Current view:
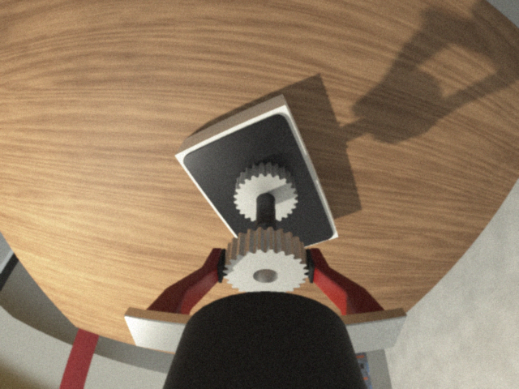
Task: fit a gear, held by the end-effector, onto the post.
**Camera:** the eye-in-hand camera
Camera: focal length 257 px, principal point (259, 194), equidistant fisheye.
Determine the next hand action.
It's lined up and straight, so guide it straight on.
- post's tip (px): (265, 230)
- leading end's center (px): (265, 254)
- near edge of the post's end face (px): (265, 222)
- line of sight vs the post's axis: 46°
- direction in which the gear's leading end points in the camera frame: [0.02, -0.62, 0.79]
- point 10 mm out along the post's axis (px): (265, 241)
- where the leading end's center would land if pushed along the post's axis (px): (265, 230)
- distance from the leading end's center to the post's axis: 0.1 mm
